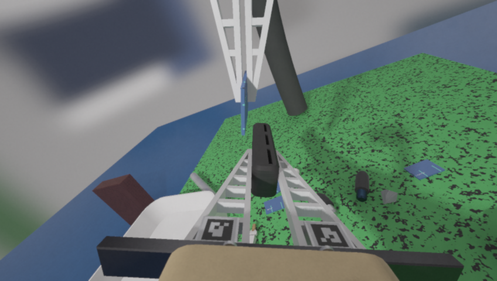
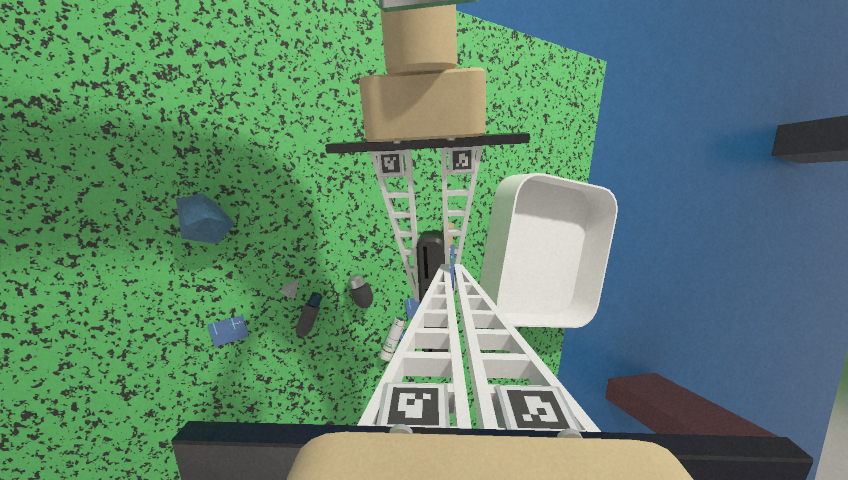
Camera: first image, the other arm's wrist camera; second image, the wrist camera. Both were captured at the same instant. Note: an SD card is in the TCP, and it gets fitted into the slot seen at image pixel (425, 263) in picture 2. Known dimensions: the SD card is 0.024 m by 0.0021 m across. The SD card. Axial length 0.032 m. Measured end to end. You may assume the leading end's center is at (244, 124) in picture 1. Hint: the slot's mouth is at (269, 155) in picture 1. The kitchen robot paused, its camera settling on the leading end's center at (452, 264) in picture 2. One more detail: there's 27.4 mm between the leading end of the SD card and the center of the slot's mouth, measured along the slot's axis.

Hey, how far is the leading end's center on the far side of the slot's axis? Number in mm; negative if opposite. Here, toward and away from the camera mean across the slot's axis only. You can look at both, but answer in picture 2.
-11
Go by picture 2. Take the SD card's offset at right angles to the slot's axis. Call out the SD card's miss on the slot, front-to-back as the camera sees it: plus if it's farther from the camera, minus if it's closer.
-11 mm
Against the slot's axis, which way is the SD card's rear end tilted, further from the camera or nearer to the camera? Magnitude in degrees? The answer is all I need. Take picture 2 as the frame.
17 degrees nearer
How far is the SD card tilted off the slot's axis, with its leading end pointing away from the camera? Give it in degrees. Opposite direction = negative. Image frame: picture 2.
17
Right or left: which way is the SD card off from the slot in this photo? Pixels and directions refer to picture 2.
It's off to the right.
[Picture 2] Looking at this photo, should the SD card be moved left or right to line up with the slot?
It should be moved left.
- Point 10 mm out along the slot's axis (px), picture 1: (270, 144)
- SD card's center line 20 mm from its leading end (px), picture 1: (244, 97)
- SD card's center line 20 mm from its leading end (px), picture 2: (452, 266)
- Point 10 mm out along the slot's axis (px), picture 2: (424, 267)
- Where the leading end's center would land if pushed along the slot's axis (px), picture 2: (452, 251)
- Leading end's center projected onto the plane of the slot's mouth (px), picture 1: (243, 160)
